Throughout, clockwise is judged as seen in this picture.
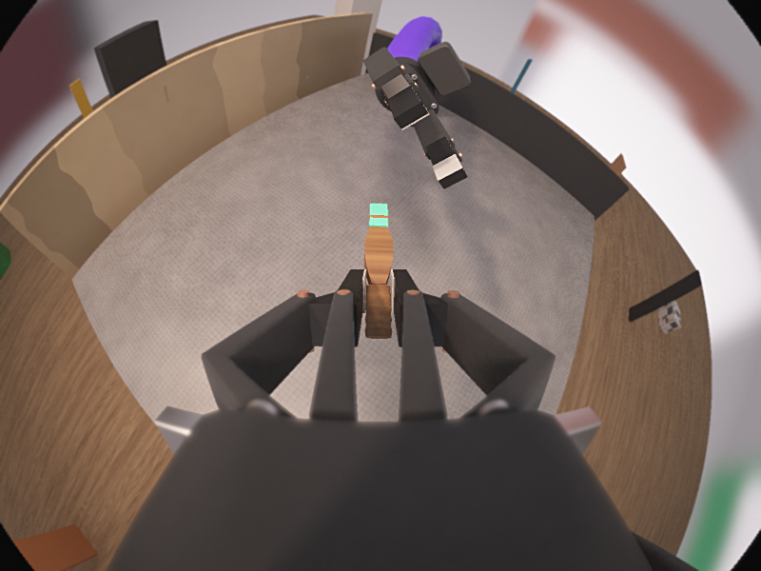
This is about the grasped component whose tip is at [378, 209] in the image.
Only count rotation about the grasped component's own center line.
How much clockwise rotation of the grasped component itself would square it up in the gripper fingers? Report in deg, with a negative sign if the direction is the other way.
-3
